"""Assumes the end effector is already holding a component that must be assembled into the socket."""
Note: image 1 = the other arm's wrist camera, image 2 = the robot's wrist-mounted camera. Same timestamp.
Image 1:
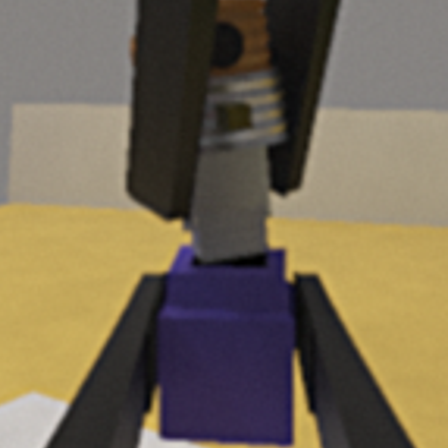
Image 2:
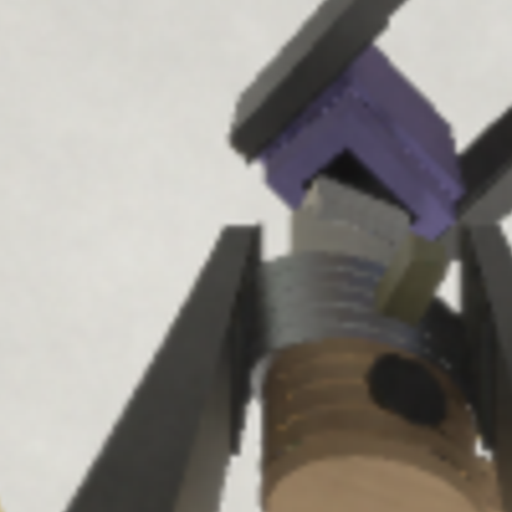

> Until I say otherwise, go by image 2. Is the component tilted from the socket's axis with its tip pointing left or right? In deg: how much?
Left, 3 degrees
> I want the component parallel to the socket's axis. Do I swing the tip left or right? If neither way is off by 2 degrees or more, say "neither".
Right
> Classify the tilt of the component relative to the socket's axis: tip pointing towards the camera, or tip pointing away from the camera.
Towards
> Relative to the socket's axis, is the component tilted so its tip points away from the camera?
No
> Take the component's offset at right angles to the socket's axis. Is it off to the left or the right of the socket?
left
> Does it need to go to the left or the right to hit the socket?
right
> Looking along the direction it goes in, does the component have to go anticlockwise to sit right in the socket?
No
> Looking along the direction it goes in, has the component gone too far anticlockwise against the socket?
Yes
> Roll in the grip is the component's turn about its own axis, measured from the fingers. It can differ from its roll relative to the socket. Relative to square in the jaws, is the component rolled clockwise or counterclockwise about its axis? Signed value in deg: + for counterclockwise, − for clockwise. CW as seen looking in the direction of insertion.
-27
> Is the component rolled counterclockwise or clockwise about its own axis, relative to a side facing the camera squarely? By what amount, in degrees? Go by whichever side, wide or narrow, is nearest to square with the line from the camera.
Clockwise, 32 degrees
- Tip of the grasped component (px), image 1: (230, 251)
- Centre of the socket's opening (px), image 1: (230, 259)
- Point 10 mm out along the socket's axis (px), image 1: (230, 209)
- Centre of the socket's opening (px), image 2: (360, 202)
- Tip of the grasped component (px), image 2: (350, 214)
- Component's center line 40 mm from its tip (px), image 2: (370, 438)
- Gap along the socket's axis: 0.1 cm
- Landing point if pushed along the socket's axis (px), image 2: (350, 211)
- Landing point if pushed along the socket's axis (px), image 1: (230, 256)
